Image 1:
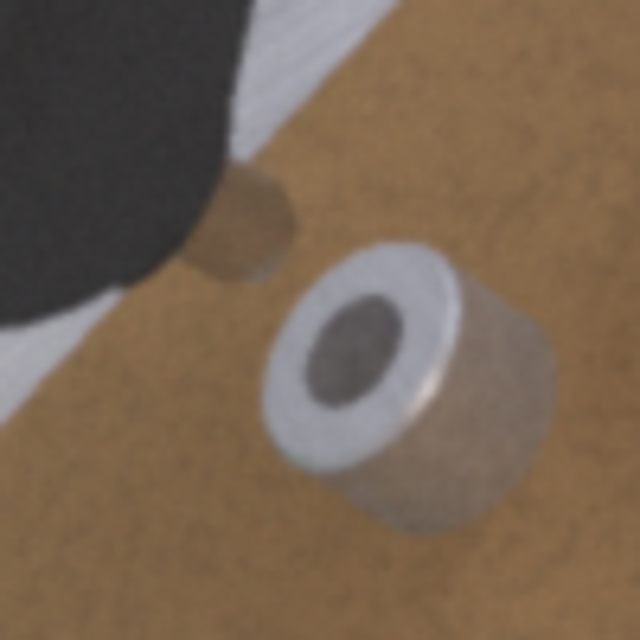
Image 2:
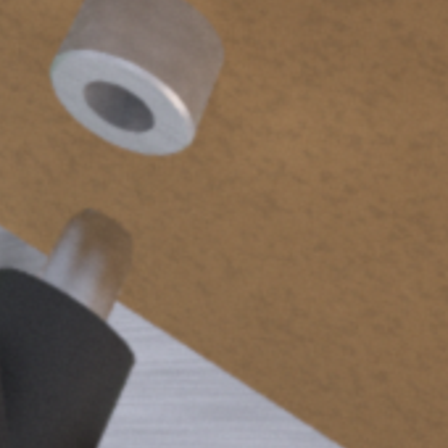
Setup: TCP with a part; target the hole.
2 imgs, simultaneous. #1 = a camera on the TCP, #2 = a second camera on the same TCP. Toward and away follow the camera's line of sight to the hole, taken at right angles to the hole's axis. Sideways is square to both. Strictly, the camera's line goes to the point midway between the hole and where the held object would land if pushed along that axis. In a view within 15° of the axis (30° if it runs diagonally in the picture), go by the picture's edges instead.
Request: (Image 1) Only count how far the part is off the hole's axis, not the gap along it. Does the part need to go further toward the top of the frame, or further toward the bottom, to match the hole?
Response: Further toward the bottom

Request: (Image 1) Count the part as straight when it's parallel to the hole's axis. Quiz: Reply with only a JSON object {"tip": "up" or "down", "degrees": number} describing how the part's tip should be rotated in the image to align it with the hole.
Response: {"tip": "down", "degrees": 6}

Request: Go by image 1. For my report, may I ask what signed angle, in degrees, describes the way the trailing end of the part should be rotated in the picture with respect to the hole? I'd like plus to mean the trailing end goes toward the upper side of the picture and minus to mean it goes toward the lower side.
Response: +6°

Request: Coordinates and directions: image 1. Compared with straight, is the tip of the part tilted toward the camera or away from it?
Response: The tip is tilted 4° toward the camera.

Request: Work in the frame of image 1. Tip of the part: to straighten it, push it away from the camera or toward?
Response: Away

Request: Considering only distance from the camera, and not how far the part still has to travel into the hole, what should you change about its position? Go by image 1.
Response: Move it farther from the camera

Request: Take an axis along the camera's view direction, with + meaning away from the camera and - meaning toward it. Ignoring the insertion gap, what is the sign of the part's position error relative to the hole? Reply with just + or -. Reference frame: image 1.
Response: -

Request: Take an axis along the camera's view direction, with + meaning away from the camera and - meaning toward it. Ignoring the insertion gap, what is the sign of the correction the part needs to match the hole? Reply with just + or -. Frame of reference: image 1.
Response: +
